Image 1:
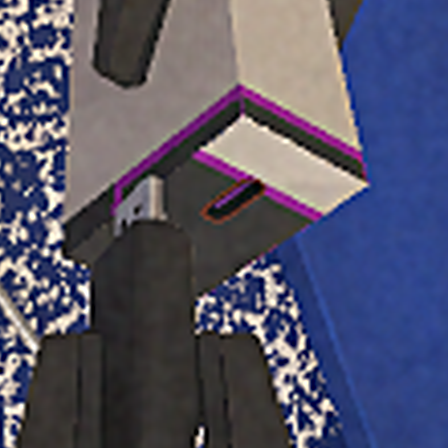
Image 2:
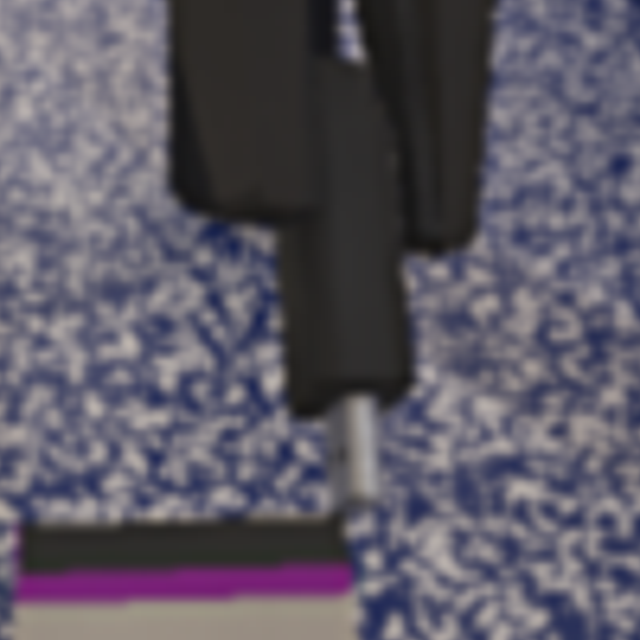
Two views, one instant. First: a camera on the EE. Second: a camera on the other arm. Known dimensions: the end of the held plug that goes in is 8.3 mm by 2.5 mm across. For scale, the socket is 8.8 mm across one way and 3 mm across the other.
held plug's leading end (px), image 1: (139, 195)
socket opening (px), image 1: (233, 200)
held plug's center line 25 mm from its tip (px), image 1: (143, 420)
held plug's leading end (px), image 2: (358, 508)
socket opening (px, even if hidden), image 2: (192, 541)
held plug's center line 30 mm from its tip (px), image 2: (324, 99)
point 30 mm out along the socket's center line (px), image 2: (175, 114)
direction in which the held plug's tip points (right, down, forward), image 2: [0.02, 0.89, -0.45]
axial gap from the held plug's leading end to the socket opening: 2.3 mm
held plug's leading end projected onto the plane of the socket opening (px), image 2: (361, 544)
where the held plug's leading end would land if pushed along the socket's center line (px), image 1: (139, 178)
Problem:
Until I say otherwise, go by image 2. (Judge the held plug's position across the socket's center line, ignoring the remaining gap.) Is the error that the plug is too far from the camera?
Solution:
Yes
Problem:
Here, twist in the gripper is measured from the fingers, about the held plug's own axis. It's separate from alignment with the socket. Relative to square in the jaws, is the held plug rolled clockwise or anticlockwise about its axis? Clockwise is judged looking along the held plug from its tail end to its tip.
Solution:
clockwise
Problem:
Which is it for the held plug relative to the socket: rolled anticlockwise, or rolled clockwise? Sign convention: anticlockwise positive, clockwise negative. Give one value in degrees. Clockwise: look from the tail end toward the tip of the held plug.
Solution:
+8
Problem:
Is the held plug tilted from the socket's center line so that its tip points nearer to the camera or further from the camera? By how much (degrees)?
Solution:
0 deg
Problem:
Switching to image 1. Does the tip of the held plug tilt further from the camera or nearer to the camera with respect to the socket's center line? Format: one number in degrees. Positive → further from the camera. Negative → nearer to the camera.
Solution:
0
